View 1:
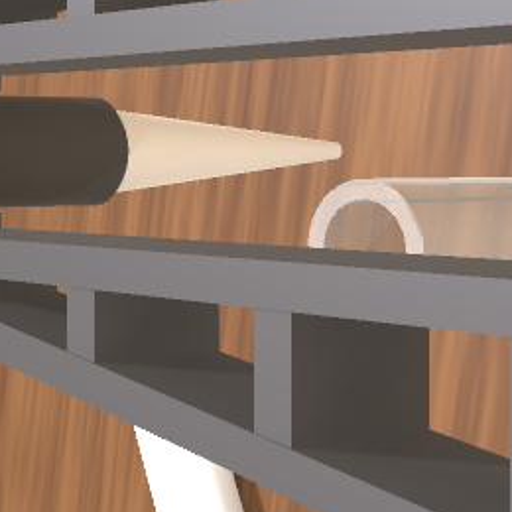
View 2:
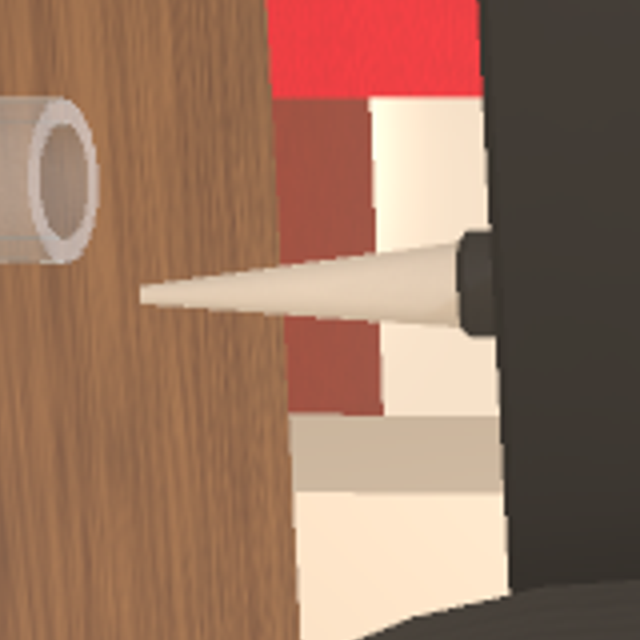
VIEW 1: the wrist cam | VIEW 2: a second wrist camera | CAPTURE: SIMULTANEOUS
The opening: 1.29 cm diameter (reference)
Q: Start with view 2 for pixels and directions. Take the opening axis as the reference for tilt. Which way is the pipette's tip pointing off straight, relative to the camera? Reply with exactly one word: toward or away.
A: toward

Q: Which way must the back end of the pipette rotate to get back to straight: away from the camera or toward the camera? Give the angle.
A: Toward the camera, 5°

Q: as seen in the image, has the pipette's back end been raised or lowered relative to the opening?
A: it's been raised.

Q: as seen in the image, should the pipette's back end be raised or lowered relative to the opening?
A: it should be lowered.

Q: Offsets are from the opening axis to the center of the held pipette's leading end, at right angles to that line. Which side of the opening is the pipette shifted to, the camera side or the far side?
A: The far side, 2 mm.

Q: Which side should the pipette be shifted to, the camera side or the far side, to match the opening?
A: The camera side, 2 mm.

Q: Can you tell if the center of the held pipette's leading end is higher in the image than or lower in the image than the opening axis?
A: lower

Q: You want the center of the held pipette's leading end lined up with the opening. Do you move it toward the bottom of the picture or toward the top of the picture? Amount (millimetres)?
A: up, 13 mm
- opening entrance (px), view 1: (363, 249)
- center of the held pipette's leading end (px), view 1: (336, 150)
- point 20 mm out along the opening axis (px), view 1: (252, 255)
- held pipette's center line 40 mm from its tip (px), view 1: (67, 151)
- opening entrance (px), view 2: (64, 181)
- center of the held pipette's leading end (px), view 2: (141, 294)
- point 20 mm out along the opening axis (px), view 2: (245, 182)
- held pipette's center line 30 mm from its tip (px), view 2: (412, 286)
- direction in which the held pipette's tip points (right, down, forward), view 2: [-1.00, 0.03, -0.08]
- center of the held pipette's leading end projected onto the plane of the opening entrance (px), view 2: (74, 294)
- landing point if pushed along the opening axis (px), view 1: (377, 150)
